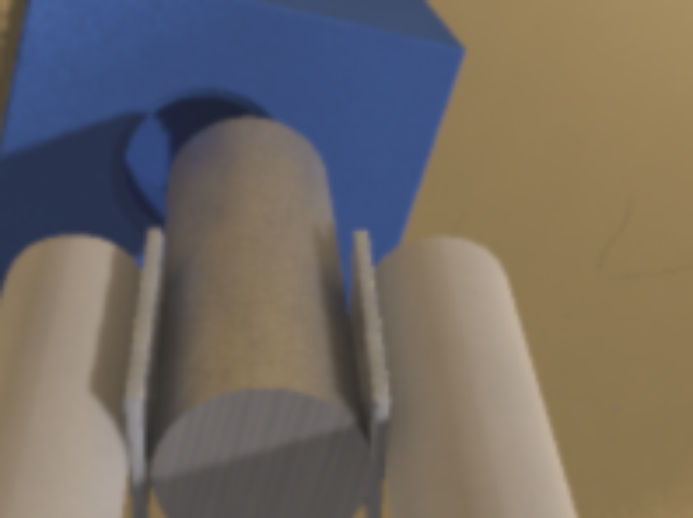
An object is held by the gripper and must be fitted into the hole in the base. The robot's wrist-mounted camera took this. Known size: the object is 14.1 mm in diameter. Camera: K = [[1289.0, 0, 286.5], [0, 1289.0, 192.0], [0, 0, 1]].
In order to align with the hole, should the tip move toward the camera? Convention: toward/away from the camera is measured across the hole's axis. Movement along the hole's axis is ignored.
No
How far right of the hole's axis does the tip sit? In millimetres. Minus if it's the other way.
4
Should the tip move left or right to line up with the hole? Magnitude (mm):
4 mm left
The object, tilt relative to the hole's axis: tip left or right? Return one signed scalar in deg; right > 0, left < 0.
5
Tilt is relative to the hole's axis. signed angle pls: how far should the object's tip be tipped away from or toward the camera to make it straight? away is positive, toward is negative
+4°
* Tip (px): (247, 189)
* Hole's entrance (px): (202, 172)
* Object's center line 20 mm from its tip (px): (254, 320)
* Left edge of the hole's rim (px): (127, 188)
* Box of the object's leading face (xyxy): [167, 118, 326, 256]
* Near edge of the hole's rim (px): (186, 102)
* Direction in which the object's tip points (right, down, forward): [-0.05, -0.49, 0.87]
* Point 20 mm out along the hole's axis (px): (219, 271)
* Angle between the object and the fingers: 2 degrees
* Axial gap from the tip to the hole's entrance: 8 mm
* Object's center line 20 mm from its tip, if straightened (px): (274, 299)
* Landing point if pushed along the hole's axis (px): (238, 153)
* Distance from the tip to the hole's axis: 4 mm
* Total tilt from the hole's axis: 7 degrees
